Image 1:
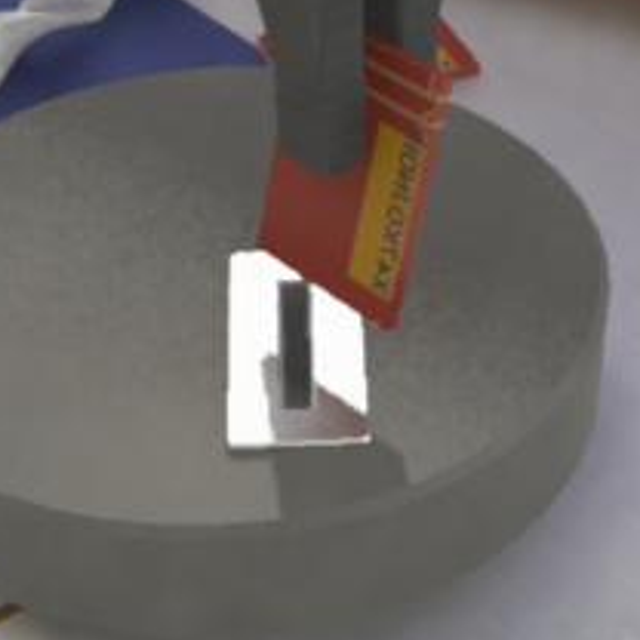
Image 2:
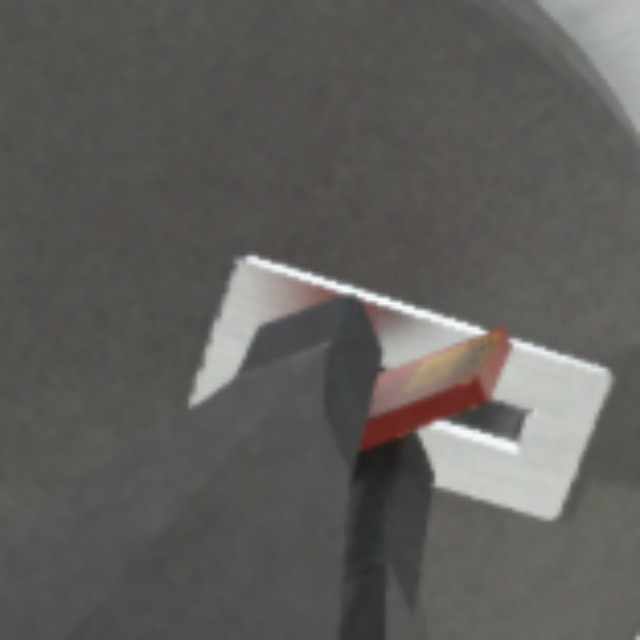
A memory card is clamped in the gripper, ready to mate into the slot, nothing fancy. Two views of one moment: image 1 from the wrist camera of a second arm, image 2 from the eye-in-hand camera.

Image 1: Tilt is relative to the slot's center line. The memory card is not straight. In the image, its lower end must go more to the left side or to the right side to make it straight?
right
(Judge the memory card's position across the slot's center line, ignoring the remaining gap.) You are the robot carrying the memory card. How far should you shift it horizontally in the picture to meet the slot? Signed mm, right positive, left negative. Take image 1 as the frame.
-3.8 mm
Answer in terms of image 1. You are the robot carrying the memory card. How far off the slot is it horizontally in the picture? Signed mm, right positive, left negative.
+3.8 mm
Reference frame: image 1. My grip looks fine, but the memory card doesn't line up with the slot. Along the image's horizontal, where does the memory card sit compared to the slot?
To the right of it.
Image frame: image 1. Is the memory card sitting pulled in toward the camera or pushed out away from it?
Pushed out away from the camera, 2.1 mm.
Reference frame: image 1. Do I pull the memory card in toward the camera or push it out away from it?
Pull it in toward the camera, 2.1 mm.
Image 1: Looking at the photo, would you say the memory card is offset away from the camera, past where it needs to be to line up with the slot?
Yes
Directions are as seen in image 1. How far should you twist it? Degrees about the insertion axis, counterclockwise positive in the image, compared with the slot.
-41
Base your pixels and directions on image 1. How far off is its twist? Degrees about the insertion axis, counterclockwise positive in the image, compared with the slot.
+41
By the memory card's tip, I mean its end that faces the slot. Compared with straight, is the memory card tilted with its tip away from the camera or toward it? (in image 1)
It's tilted with its tip toward the camera.
